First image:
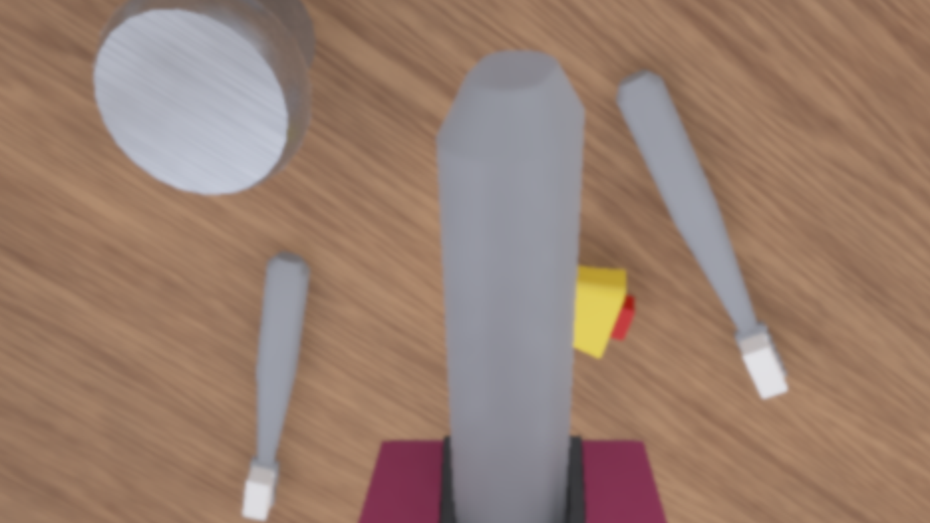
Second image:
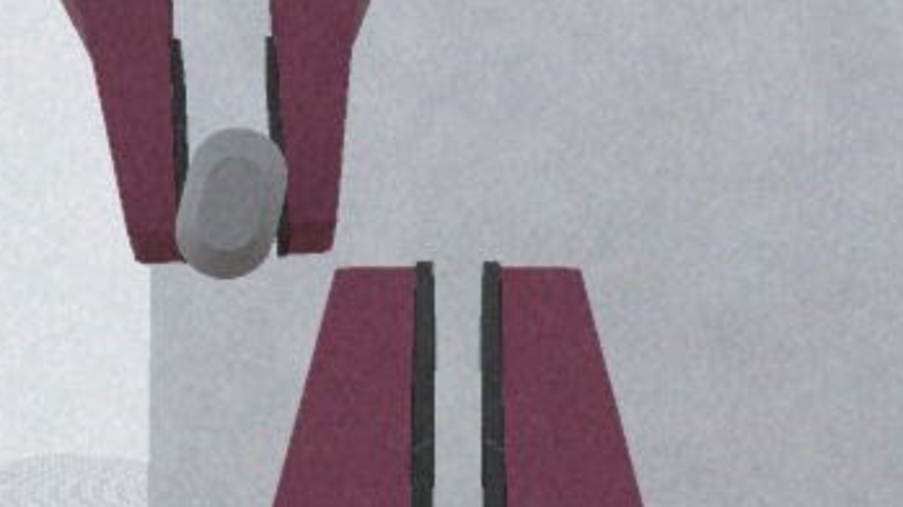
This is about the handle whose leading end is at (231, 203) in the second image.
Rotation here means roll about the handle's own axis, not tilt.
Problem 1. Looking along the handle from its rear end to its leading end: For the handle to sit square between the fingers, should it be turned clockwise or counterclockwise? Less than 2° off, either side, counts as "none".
Clockwise

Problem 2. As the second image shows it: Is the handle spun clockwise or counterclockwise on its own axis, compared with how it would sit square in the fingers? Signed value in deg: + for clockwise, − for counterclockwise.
16
